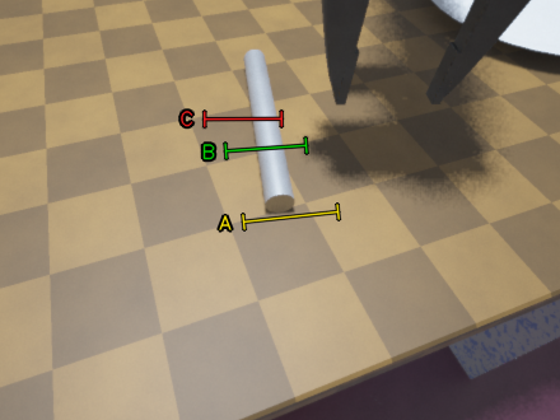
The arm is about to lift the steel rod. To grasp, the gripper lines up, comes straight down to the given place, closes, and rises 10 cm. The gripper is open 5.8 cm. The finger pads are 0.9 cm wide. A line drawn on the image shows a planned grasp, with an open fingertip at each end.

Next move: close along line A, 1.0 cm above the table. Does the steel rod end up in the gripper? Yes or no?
No
